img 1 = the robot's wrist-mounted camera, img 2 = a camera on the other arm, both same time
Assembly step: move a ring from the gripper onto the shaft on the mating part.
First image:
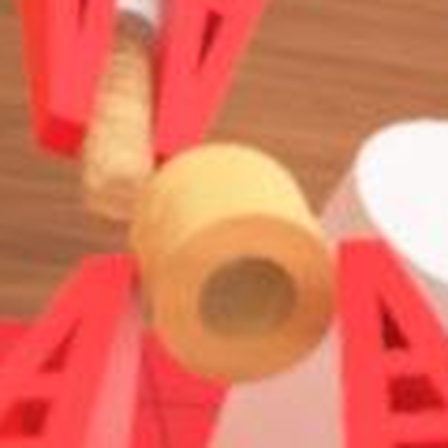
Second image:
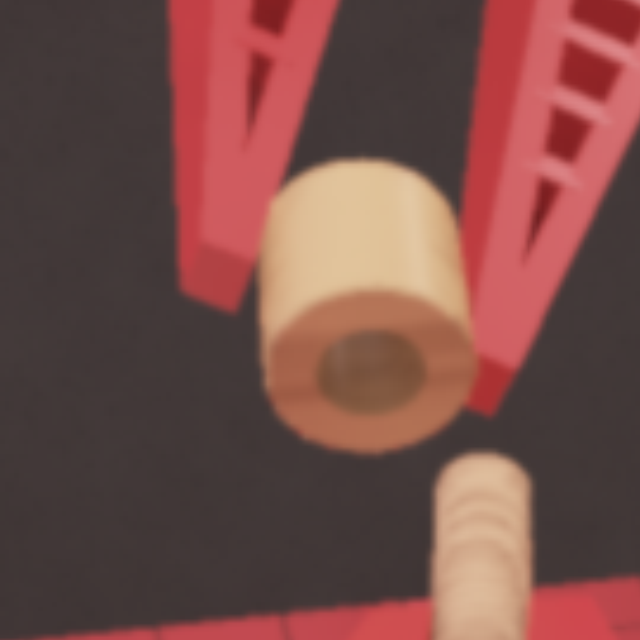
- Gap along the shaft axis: 8.3 mm
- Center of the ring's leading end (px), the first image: x=217, y=225
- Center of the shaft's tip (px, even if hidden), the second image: x=483, y=481
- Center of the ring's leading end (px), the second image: x=371, y=373
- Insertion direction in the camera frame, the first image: [-0.07, -0.51, 0.85]
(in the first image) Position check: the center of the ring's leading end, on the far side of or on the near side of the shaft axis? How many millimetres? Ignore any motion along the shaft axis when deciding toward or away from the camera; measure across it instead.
Near side, 0.7 mm
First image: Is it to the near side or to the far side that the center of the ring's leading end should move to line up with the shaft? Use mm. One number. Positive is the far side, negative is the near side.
0.7
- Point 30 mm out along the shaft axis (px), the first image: x=115, y=352
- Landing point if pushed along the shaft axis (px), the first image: x=213, y=189
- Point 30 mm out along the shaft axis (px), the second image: x=486, y=249
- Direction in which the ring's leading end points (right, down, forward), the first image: [-0.19, -0.49, 0.85]
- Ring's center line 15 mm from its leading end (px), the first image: x=246, y=298
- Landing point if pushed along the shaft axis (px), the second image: x=366, y=443
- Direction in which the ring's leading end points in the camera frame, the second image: [0.11, 0.78, -0.62]
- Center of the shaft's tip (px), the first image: x=118, y=198
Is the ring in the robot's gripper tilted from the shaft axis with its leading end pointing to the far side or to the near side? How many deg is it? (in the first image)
Far side, 1 degree
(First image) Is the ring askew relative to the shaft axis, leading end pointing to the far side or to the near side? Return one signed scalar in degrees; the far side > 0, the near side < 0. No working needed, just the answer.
1
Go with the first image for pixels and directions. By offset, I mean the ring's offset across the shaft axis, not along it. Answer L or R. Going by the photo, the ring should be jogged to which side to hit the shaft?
L
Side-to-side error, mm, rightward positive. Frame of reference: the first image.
9.4 mm
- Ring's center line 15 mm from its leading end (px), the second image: x=358, y=251
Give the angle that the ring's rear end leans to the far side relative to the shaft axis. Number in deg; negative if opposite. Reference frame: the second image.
-3
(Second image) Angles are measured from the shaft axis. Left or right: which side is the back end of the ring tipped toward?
Left
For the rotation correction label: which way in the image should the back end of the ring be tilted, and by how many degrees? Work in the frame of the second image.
Right, 7°
